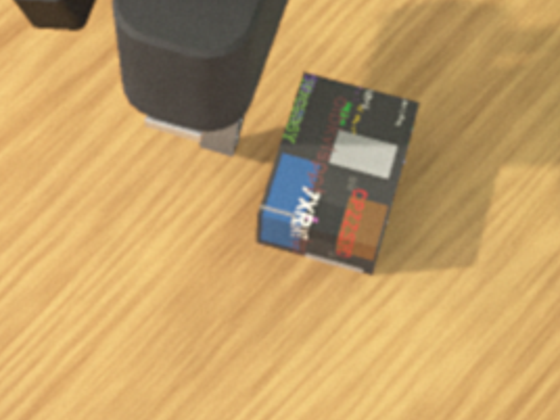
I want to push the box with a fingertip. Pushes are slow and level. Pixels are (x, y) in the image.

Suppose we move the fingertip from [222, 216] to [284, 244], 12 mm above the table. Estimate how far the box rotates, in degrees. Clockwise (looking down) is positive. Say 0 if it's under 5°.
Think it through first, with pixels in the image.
In the image, it goes mostly right.
The center of mass is at [337, 172].
The push's line passes below the center of mass.
Pushing right, below the center of mass, turns it counterclockwise.
Answer: -22
